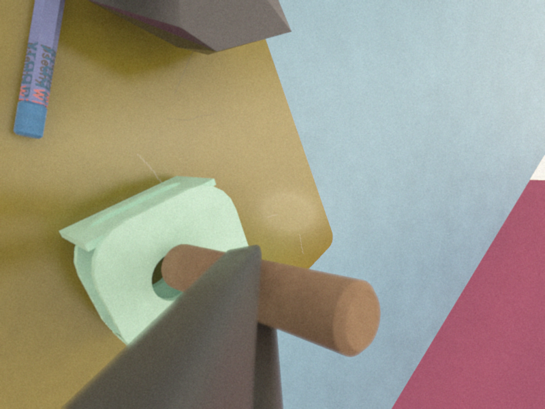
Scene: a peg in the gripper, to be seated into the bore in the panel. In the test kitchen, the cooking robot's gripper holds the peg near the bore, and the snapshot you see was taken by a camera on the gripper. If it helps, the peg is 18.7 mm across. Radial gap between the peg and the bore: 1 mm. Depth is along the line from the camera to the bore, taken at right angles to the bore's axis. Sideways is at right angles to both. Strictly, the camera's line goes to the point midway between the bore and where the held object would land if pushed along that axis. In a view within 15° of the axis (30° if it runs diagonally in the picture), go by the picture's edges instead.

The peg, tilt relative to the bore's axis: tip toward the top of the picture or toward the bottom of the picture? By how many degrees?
down, 3°
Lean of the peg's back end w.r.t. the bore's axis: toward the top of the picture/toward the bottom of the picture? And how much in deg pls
up, 3°
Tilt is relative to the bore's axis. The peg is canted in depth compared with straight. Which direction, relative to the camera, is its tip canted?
Away from the camera
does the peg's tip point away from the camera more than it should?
yes
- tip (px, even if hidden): (180, 265)
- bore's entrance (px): (175, 276)
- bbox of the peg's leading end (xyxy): [163, 248, 195, 283]
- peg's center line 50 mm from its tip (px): (257, 288)
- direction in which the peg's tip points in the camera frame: [-0.68, -0.03, 0.74]
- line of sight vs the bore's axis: 32°
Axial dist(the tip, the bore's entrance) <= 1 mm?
yes
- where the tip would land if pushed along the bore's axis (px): (179, 265)
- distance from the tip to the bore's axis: 5 mm
